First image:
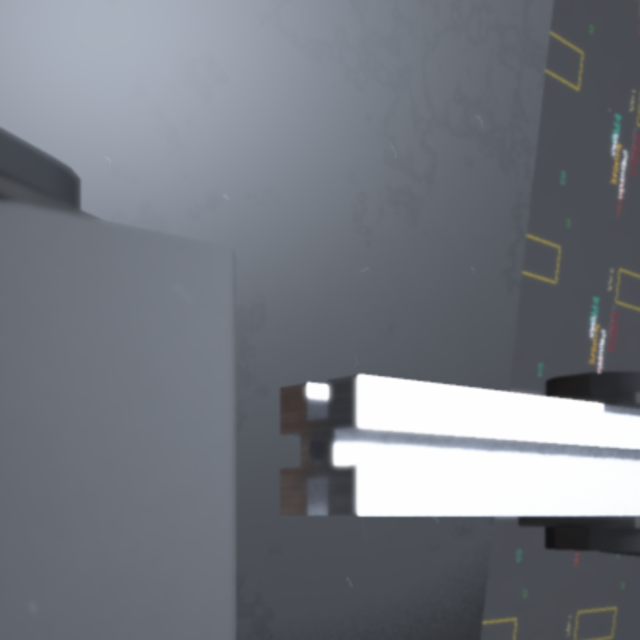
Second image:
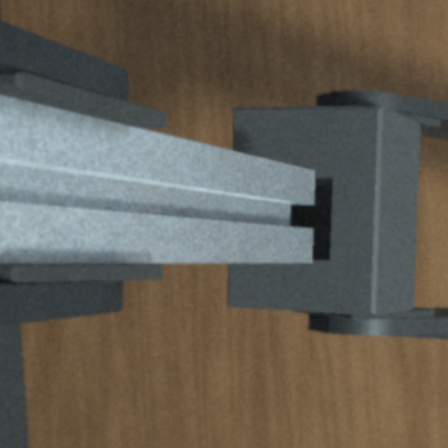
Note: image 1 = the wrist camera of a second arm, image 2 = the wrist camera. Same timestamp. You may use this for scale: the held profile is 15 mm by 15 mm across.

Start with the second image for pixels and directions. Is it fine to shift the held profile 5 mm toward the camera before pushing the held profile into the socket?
No. That move goes the wrong way. Move the held profile 5 mm away from the camera. Then push it straight in.
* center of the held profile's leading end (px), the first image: (317,448)
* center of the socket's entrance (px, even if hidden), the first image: (154,446)
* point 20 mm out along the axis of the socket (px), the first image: (314,454)
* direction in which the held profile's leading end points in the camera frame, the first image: [-0.72, 0.00, -0.70]
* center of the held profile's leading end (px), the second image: (271,215)
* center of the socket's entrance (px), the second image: (293,218)
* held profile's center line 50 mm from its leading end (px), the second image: (39,189)
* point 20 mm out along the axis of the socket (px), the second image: (235,211)
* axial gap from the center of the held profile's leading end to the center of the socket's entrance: 17 mm
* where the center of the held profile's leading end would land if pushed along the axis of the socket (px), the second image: (317,220)
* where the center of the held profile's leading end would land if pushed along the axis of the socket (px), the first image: (177,440)
